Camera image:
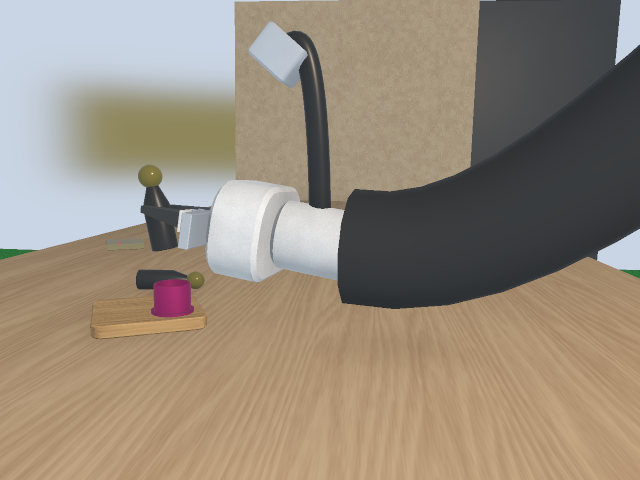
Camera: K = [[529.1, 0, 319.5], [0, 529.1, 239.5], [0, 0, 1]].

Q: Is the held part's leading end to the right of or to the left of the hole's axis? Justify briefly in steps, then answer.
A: Lower end at [165, 248], hole at [172, 283]
Gap along the axis ≈ 24.3 mm
Pushed straight in, it lands at [166, 283]
Its miss has a component of 5.9 px left
Scale that way ≈ 1.51 px/mm
Offset = 5.9 / 1.51 = 3.9 mm
Answer: Left
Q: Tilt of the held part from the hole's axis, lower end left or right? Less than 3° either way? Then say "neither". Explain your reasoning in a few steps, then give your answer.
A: Lower end at [165, 248]
50 mm back along its center line: [150, 175]
If it were straight, that would be at [163, 174]
The difference has a component of 13.5 px left
At about 1.57 px/mm, that's 13.5 / 1.57 = 8.6 mm
Its top leans asin(8.6 / 50) = 10° that way, so its lower end points right
Answer: Right
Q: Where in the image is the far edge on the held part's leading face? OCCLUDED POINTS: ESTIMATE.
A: [165, 247]
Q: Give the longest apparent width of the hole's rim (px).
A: 34
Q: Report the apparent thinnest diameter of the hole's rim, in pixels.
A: 7
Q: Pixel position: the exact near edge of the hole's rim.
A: [172, 286]
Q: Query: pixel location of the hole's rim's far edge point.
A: [171, 279]
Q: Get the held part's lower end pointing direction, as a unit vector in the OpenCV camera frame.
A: [0.16, 0.98, 0.14]
